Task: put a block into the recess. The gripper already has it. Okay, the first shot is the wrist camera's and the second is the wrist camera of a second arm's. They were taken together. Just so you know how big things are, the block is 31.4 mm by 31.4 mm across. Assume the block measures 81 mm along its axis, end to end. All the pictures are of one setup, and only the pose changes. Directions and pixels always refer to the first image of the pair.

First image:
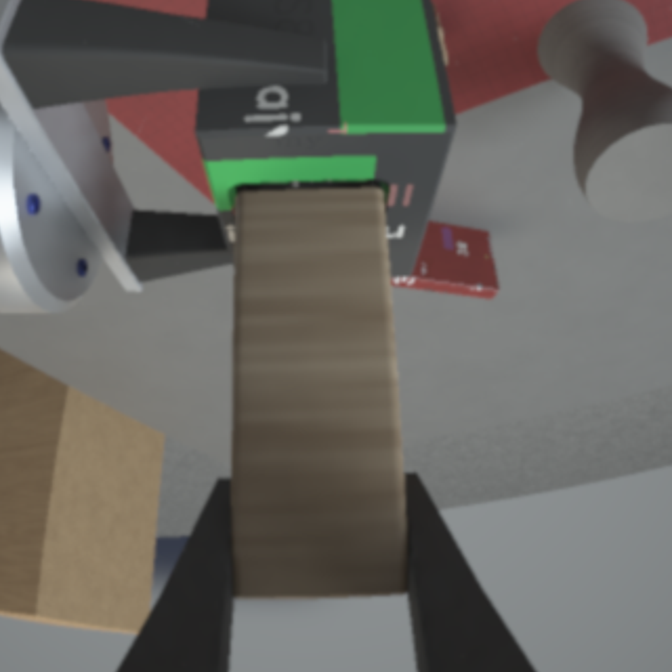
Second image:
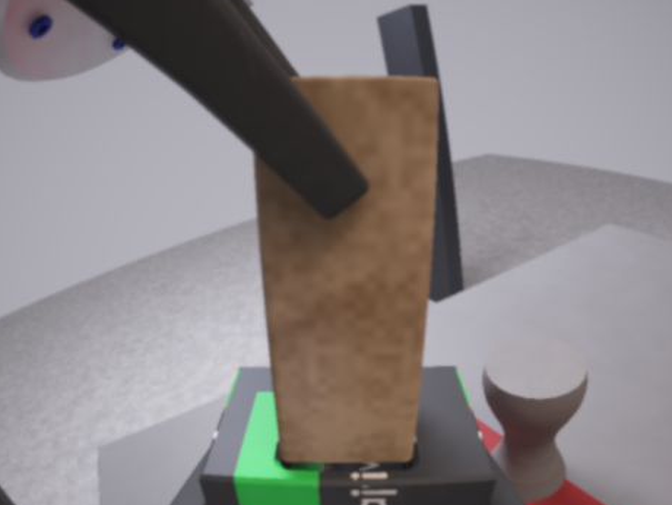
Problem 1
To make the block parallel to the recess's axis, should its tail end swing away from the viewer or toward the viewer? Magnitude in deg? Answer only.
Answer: 0°

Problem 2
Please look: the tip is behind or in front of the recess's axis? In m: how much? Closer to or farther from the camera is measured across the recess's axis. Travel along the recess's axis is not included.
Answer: 0.0000 m

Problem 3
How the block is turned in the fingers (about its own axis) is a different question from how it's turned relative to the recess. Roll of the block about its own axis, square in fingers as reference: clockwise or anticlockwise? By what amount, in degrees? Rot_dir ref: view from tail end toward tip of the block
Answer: 0°

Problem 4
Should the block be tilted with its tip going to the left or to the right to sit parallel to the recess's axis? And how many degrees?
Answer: 0°

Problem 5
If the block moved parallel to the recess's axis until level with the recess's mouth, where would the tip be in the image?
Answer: (310, 220)

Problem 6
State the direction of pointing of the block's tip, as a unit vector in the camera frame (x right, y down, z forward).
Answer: [-0.02, -0.93, 0.37]

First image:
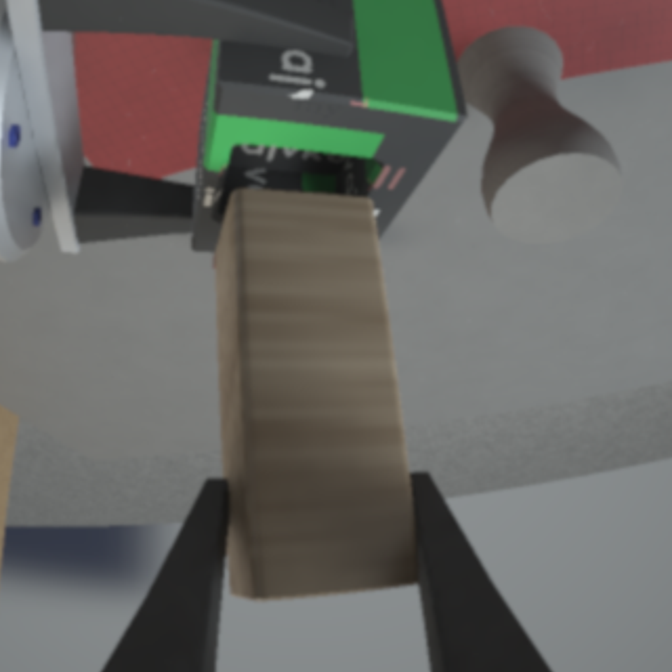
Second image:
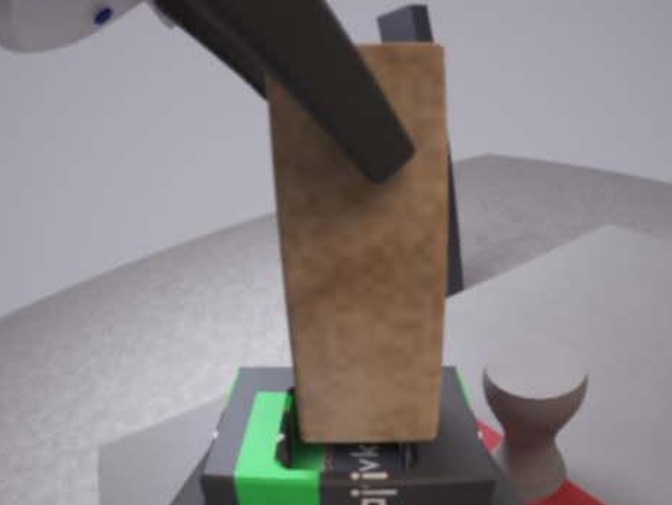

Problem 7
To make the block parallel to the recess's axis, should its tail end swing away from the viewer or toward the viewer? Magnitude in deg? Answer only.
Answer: away, 2°

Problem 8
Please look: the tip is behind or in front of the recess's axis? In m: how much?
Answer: behind, 0.0055 m

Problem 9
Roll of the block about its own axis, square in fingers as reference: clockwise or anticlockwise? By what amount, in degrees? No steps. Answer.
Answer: clockwise, 16°

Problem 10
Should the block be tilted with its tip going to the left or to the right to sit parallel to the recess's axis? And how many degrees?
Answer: right, 3°

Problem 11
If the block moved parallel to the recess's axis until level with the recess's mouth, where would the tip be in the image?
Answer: (288, 205)

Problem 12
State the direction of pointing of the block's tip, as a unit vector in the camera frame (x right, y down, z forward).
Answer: [-0.08, -0.92, 0.39]

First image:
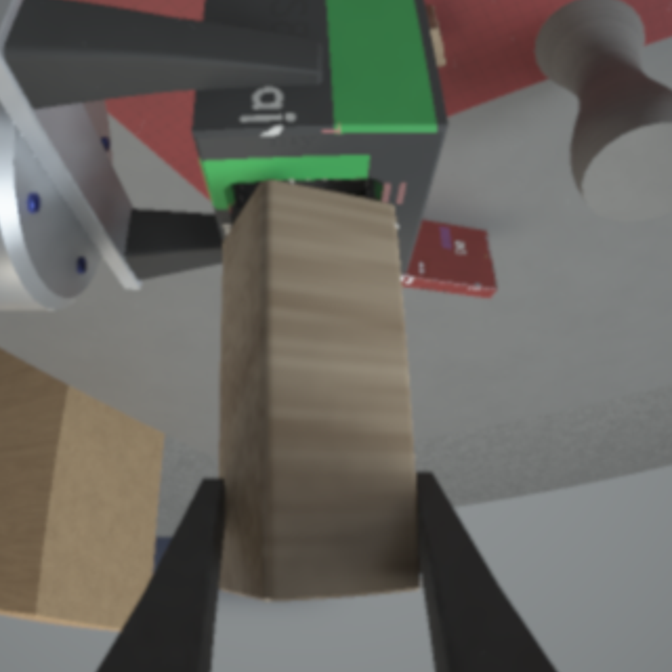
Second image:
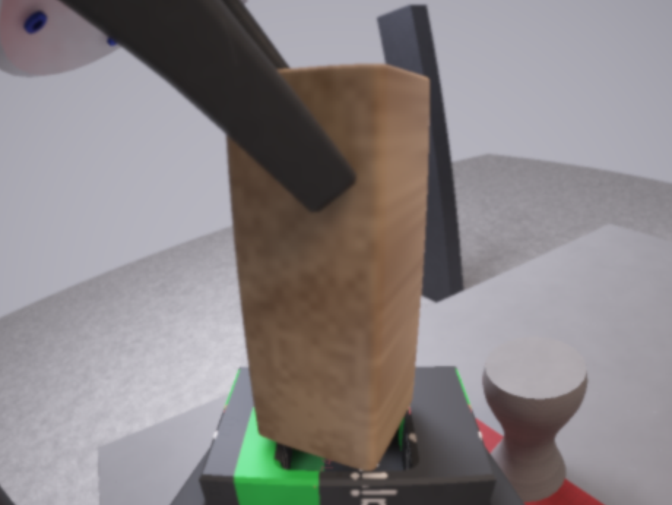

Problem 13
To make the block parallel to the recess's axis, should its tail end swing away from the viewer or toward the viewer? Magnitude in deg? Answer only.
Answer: 0°

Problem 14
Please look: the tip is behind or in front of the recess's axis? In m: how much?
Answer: in front, 0.0021 m

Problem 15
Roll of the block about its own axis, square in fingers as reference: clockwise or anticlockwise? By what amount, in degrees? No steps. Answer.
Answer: clockwise, 24°

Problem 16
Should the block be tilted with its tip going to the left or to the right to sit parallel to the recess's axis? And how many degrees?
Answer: 0°

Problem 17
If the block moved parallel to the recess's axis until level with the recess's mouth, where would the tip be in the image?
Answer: (304, 214)

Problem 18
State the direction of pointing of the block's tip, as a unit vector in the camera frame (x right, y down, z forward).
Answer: [-0.02, -0.93, 0.37]

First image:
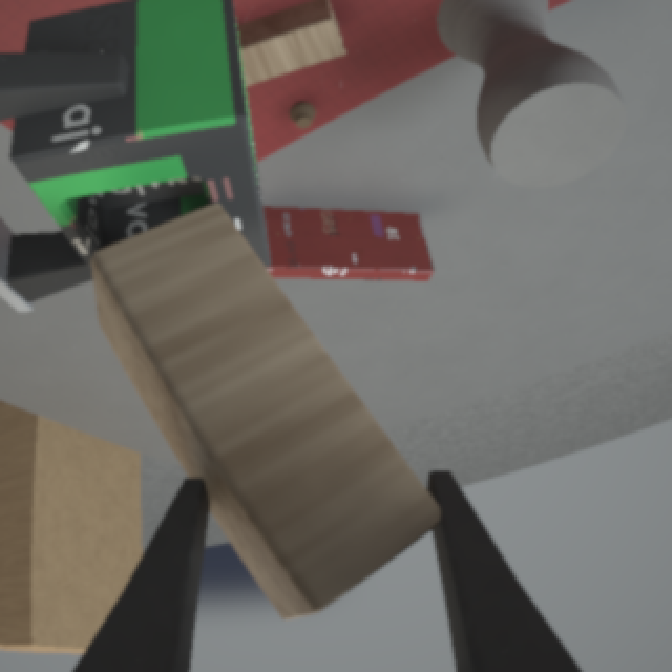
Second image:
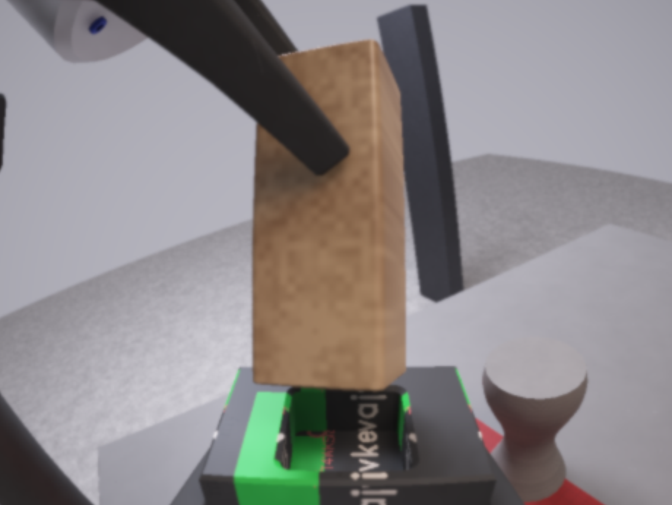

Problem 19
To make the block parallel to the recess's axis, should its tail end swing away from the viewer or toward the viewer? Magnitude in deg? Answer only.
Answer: away, 6°

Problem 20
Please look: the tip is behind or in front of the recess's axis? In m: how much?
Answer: in front, 0.0034 m

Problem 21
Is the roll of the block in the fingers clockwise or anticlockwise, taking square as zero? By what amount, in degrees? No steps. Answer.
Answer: clockwise, 17°

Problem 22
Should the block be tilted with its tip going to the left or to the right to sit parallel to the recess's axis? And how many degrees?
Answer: right, 25°

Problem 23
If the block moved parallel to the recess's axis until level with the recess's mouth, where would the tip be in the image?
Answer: (153, 217)

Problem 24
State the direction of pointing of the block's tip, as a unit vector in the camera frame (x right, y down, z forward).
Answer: [-0.56, -0.77, 0.32]

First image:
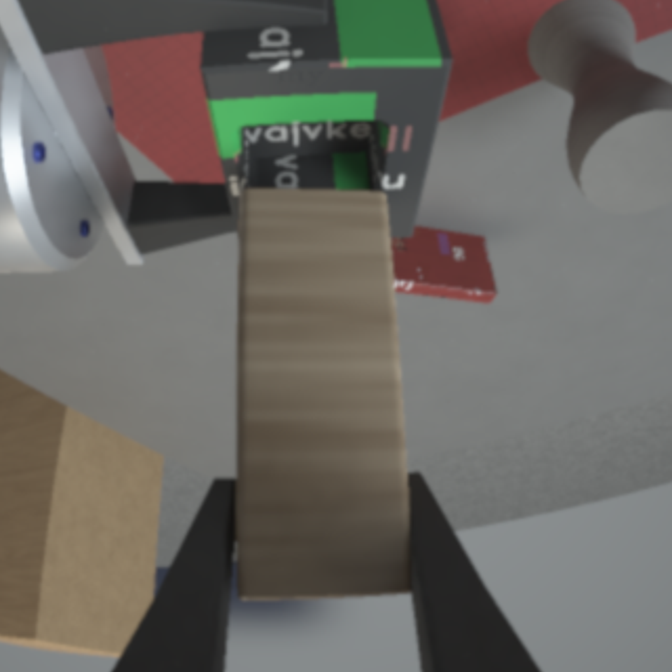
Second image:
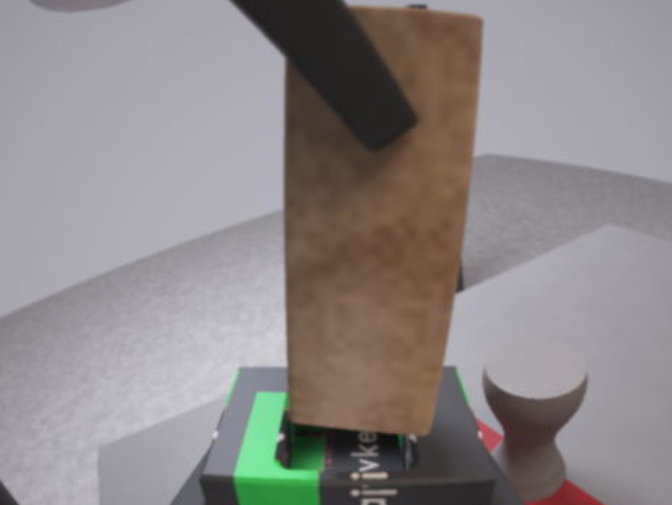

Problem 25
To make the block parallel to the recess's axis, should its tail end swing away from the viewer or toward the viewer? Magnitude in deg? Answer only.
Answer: toward, 3°

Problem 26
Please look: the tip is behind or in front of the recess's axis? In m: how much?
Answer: behind, 0.0043 m

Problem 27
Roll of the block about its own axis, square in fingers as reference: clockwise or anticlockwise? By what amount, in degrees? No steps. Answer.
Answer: clockwise, 6°

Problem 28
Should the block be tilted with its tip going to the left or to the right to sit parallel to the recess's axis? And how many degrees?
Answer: left, 1°

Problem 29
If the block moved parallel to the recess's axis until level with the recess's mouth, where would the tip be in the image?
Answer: (305, 180)

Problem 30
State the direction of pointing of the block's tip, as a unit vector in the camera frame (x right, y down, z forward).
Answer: [-0.02, -0.93, 0.37]
